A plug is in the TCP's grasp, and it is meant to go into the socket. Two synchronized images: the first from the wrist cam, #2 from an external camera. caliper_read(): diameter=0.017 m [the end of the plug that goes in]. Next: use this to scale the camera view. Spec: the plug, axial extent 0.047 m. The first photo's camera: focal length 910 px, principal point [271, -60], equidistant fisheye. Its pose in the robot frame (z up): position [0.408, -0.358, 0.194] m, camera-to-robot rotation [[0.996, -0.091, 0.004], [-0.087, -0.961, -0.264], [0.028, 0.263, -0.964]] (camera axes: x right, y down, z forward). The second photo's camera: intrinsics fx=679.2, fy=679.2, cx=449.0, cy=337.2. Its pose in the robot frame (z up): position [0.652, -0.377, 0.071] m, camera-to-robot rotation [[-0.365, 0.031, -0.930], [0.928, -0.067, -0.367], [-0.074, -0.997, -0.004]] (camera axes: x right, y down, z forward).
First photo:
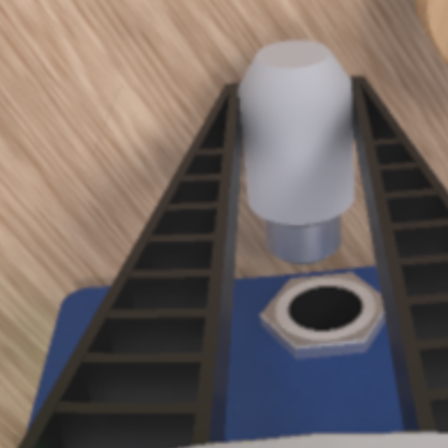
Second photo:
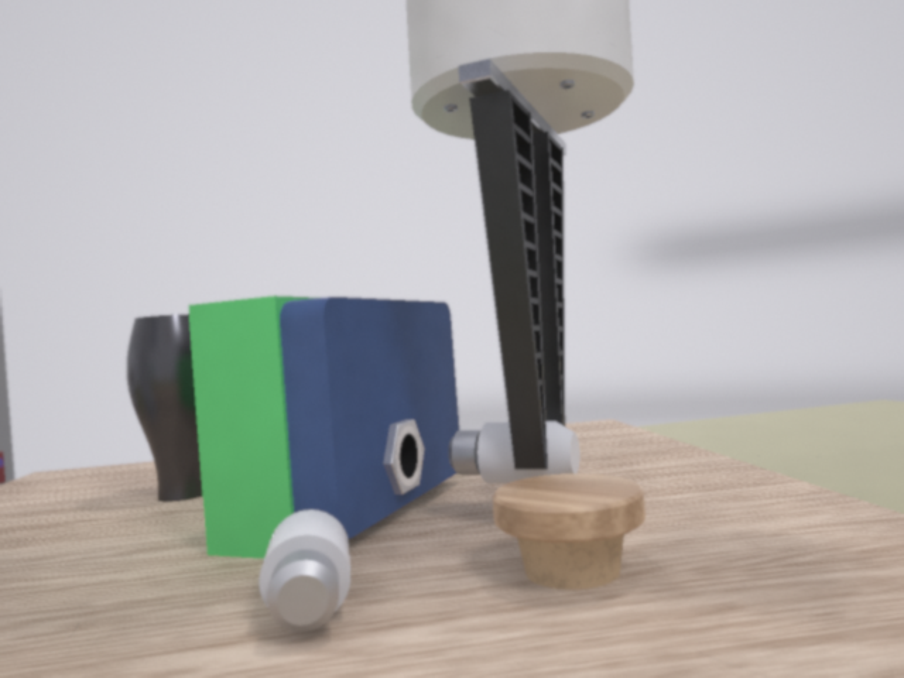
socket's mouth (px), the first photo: [325, 307]
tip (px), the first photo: [304, 249]
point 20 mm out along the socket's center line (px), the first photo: [320, 237]
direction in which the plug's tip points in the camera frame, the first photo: [0.06, 0.97, 0.25]
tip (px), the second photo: [454, 452]
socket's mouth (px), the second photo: [409, 455]
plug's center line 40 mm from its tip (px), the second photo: [556, 453]
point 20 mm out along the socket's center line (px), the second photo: [456, 455]
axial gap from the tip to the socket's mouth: 17.6 mm
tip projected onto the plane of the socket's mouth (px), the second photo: [412, 452]
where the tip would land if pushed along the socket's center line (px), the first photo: [309, 310]
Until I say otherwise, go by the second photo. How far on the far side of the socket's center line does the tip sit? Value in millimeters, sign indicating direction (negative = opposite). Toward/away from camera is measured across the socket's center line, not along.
3.6
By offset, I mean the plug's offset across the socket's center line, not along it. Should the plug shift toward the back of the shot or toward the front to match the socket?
Toward the front
